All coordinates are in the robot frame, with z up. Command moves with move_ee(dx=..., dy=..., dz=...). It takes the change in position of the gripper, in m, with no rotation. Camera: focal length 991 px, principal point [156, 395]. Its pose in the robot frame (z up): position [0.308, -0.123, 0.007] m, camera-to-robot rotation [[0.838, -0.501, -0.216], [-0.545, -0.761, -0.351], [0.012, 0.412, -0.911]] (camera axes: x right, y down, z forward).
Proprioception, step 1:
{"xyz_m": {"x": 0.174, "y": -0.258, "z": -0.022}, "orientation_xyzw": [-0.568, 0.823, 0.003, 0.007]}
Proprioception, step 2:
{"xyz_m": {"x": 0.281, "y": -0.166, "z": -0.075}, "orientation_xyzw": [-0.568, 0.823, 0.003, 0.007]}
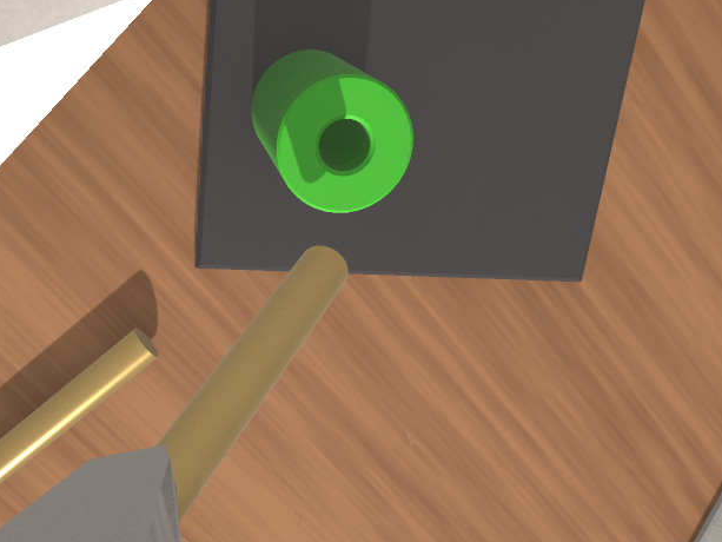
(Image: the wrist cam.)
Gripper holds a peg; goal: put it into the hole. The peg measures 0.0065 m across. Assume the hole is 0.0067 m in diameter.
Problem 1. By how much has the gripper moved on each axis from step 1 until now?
{"x": 0.107, "y": 0.092, "z": -0.053}
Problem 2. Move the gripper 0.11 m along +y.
move_ee(dx=0.000, dy=0.110, dz=0.000)
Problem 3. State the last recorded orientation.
[-0.568, 0.823, 0.003, 0.007]
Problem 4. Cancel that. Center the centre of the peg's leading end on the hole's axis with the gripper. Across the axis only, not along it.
move_ee(dx=0.010, dy=0.010, dz=0.000)
